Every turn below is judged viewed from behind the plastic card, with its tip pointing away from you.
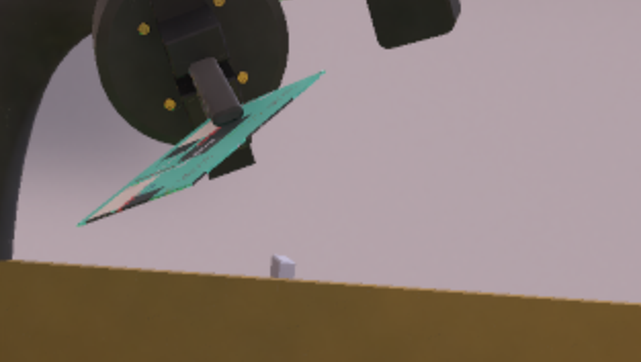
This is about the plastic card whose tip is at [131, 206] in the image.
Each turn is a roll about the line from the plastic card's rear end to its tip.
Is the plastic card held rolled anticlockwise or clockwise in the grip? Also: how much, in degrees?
clockwise, 12.3°
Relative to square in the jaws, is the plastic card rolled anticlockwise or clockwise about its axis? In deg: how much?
clockwise, 12.3°
